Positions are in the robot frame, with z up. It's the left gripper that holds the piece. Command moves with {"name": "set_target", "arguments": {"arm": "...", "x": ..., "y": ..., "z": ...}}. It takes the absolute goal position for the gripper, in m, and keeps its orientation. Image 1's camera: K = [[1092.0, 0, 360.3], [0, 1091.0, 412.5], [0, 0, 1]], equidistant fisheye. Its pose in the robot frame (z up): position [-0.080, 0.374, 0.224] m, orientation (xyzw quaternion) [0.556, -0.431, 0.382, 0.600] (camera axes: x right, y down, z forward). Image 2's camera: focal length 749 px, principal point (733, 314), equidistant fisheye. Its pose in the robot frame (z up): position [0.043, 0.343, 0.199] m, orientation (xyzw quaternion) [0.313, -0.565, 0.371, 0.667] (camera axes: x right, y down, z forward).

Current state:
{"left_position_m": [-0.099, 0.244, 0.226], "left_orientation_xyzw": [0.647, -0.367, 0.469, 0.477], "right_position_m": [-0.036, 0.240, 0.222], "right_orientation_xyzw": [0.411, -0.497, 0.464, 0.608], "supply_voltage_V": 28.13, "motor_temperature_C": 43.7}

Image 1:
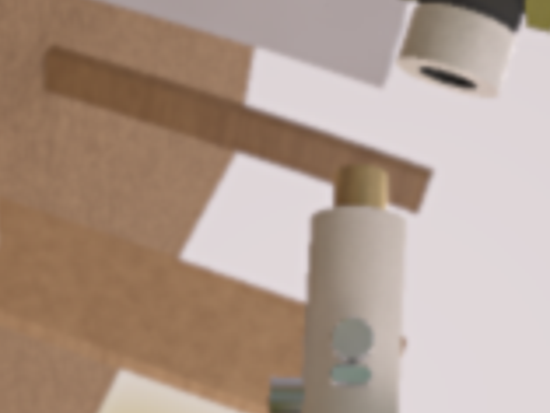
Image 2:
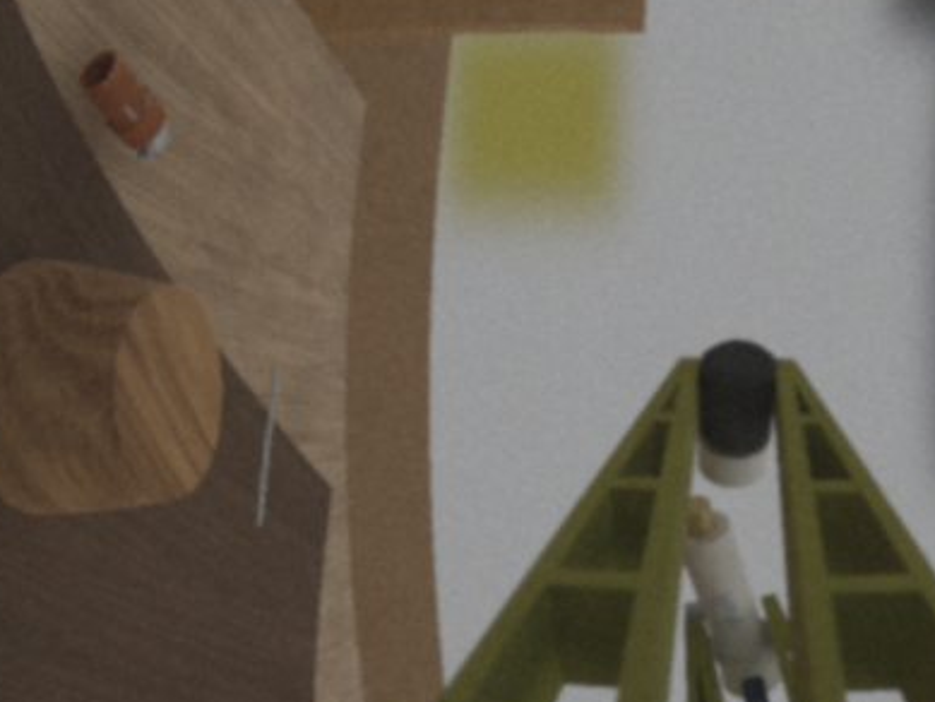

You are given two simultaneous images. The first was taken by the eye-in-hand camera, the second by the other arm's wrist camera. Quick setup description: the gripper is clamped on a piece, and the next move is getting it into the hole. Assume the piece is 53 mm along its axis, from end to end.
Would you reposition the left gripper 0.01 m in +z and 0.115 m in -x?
{"name": "set_target", "arguments": {"arm": "left", "x": -0.214, "y": 0.244, "z": 0.236}}
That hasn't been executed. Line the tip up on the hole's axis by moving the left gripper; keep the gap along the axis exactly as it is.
{"name": "set_target", "arguments": {"arm": "left", "x": -0.099, "y": 0.247, "z": 0.233}}
